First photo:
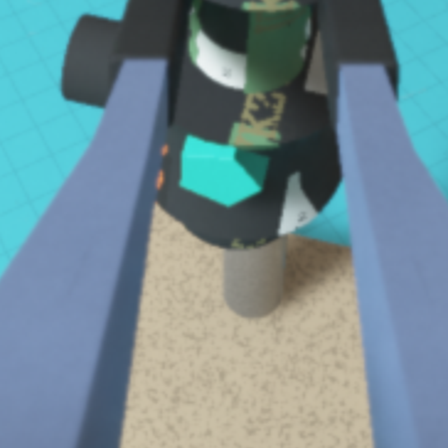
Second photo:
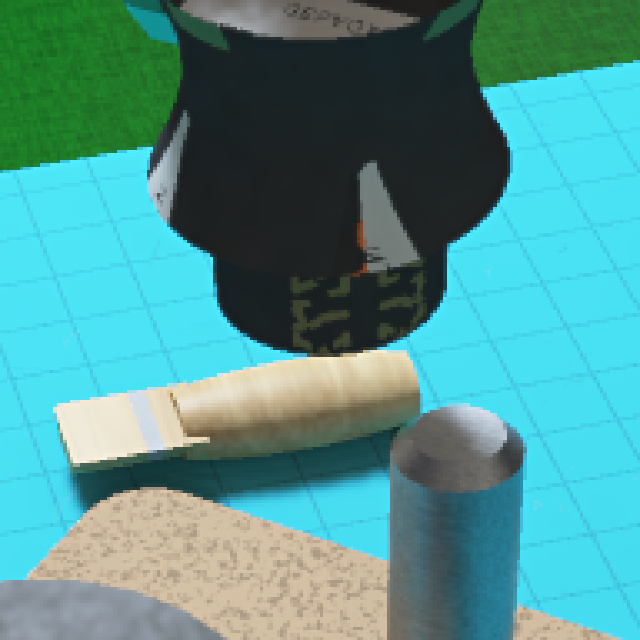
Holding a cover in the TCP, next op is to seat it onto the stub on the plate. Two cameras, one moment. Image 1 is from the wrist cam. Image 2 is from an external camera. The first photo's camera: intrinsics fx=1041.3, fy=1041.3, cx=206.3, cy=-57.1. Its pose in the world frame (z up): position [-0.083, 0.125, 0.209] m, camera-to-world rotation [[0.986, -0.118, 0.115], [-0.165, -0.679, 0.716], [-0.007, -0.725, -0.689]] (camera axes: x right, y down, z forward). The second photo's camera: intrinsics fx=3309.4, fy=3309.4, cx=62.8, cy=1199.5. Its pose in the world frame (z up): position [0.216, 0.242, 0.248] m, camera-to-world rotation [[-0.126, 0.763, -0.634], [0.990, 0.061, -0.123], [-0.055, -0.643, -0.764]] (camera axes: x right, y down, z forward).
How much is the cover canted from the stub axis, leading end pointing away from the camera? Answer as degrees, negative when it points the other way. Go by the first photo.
+1
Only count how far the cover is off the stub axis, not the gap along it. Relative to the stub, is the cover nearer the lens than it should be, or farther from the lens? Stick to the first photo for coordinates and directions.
Nearer
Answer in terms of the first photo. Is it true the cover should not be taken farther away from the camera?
No
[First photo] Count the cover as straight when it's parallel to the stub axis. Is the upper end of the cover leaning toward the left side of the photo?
No
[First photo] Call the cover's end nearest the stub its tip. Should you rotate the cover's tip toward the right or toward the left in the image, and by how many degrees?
Toward the right, 2°
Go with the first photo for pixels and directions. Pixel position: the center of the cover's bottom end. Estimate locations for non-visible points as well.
(235, 190)
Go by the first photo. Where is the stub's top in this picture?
(258, 160)
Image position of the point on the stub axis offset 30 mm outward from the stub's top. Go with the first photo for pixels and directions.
(263, 57)
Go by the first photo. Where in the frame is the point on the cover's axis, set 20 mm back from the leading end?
(241, 120)
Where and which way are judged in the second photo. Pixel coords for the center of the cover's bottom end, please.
(330, 285)
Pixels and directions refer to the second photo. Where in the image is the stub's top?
(458, 433)
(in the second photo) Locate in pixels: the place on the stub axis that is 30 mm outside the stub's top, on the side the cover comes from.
(470, 167)
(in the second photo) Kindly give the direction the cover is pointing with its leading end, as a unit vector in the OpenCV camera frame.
[0.08, 0.62, 0.78]
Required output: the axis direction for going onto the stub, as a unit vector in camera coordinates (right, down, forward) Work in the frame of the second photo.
[0.06, 0.64, 0.76]
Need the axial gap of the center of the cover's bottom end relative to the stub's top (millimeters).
11.9
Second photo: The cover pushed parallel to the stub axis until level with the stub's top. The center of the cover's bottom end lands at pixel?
(329, 386)
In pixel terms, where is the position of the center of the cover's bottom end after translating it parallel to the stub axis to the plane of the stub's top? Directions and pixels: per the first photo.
(234, 227)
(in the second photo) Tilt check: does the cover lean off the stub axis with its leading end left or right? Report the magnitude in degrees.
1° right
